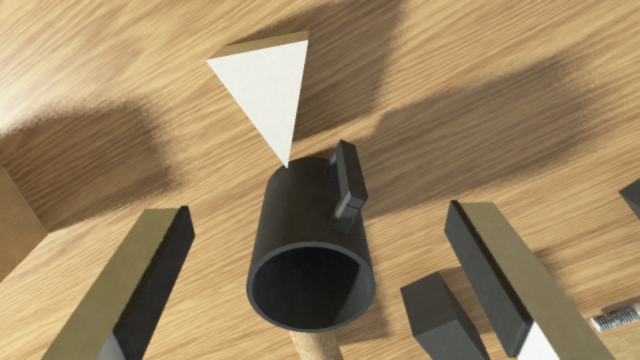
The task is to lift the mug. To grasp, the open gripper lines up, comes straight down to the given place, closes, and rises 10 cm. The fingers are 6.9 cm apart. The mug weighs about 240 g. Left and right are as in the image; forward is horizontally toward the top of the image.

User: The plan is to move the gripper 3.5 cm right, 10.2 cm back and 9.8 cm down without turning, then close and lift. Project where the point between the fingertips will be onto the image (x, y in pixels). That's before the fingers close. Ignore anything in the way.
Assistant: (370, 252)

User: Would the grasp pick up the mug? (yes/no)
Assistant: yes
